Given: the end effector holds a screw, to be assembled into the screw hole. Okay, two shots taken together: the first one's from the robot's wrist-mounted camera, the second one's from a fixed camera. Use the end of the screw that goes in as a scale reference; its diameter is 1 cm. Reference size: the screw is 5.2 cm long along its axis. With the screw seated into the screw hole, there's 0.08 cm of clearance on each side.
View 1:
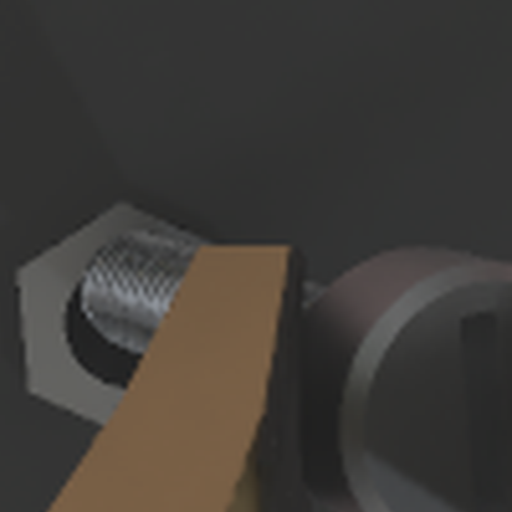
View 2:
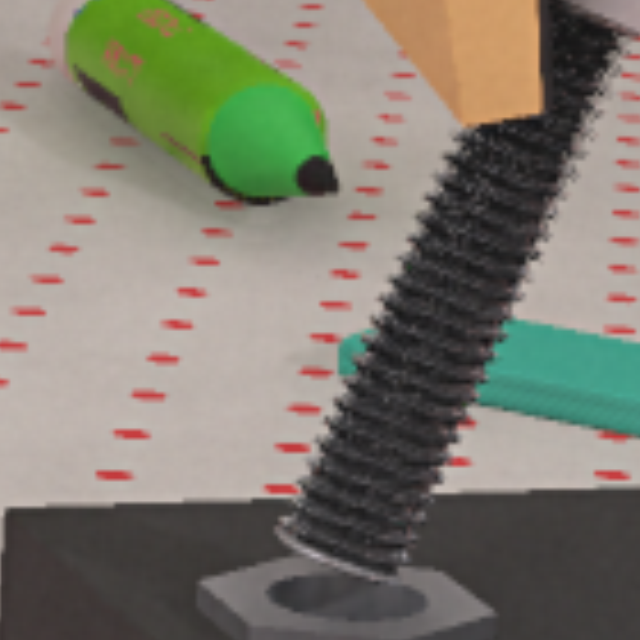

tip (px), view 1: [133, 287]
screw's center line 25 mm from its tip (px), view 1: [274, 341]
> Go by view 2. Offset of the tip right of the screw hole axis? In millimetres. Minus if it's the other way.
-1
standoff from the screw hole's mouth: 2 mm
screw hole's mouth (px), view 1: [132, 324]
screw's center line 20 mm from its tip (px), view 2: [447, 305]
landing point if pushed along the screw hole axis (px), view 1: [132, 284]
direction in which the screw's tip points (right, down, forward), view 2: [-0.41, 0.91, 0.03]
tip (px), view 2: [335, 560]
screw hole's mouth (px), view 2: [347, 597]
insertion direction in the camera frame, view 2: [-0.12, 0.97, 0.21]
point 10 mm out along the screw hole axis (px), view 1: [140, 349]
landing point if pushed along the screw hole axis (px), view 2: [333, 582]
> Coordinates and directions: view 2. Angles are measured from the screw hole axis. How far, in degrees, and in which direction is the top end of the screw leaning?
19° to the right
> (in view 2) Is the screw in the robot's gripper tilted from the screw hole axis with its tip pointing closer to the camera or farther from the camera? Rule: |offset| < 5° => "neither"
closer
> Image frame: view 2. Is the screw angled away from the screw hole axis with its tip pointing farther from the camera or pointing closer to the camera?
closer
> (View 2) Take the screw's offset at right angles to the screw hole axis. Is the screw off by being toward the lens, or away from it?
Away from the lens, 3 mm.
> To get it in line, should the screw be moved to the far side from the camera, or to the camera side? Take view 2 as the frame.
To the camera side, 3 mm.
